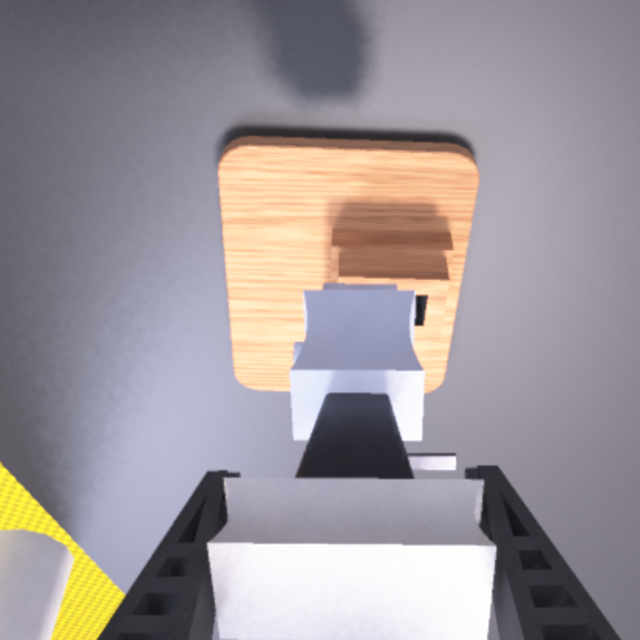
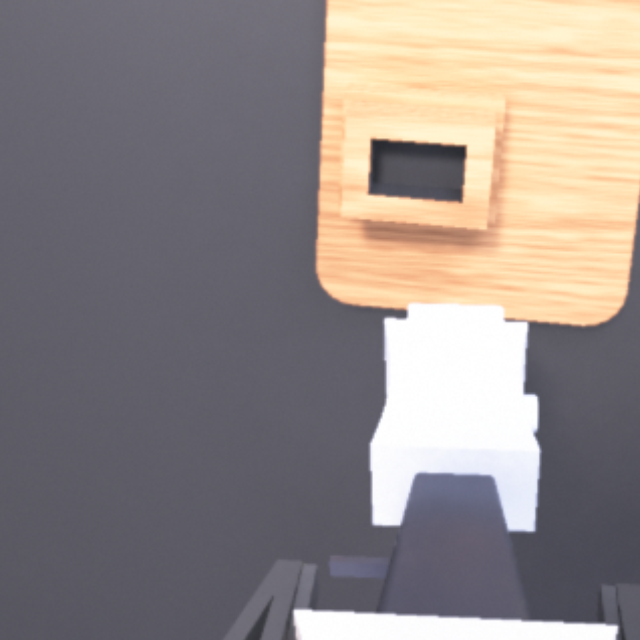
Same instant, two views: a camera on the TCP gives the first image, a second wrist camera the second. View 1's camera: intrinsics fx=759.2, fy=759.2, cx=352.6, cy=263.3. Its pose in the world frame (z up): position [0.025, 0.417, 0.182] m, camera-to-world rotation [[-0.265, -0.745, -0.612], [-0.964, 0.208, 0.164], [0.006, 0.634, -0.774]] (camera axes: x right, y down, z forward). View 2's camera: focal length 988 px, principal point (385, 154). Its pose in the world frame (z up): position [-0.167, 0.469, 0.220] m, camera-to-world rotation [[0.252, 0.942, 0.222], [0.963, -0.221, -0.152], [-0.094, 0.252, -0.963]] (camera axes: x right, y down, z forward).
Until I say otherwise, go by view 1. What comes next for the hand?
Tilt the held part's back end 13 deg farther from the camera, pivoting on its tip. Twist it 3 deg clockwise, as seen from its back end. Move the held part 7.9 mm right and 24.2 mm farther from the camera. Then slide it straight in.
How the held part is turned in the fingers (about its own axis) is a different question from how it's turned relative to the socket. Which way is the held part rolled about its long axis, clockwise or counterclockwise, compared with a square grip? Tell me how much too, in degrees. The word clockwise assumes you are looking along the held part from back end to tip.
0 deg
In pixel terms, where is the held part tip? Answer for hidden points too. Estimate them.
(360, 300)
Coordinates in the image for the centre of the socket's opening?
(391, 309)
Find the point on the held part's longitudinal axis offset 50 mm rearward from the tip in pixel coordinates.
(356, 438)
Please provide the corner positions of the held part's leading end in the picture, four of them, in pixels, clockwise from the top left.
(324, 283), (394, 283), (394, 317), (325, 317)
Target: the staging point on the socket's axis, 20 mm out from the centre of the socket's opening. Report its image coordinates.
(394, 362)
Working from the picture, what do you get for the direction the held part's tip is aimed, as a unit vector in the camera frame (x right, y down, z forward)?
[0.02, -0.45, 0.89]
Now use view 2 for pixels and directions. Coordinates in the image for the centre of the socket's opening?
(416, 170)
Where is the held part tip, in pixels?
(455, 325)
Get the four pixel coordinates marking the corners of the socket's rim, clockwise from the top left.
(370, 137), (467, 145), (462, 203), (367, 195)
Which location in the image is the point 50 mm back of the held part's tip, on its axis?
(453, 538)
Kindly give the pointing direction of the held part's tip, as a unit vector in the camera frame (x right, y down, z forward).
[0.07, -0.46, 0.89]
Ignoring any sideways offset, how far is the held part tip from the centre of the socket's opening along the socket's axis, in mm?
22.4 mm
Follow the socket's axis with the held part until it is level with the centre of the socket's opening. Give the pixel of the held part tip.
(458, 280)
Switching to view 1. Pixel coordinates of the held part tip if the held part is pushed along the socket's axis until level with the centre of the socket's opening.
(358, 242)
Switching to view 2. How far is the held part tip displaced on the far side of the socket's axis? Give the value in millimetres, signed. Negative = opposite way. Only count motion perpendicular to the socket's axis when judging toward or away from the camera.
22.7
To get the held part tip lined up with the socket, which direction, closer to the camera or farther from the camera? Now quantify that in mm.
closer, 22.7 mm
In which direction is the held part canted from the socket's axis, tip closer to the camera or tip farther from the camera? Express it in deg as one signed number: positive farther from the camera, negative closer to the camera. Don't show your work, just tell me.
-12
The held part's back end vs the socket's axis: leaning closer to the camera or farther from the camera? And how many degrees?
farther, 12 deg
